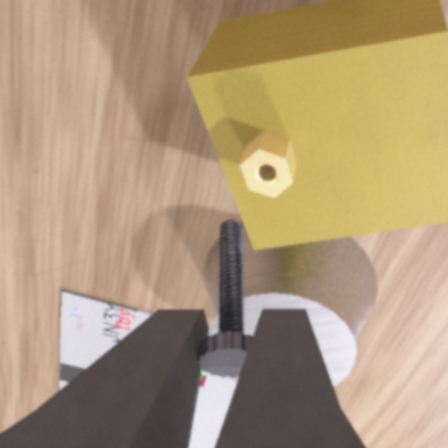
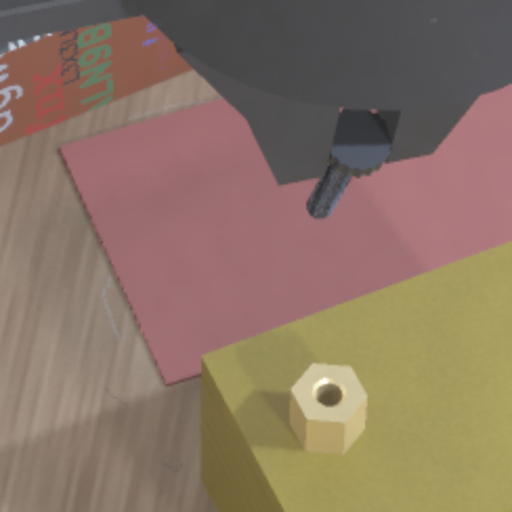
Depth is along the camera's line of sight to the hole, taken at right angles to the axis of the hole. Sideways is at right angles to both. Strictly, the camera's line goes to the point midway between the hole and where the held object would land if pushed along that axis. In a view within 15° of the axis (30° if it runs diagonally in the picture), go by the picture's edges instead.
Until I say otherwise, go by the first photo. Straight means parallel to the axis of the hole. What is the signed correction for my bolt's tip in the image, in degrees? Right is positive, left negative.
12°
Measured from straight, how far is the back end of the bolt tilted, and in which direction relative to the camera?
13°, away from the camera
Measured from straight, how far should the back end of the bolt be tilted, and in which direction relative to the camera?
13°, toward the camera
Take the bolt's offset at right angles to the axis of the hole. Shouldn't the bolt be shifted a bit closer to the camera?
No
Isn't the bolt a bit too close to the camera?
Yes
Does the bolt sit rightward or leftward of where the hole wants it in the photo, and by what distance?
Leftward, 4 mm
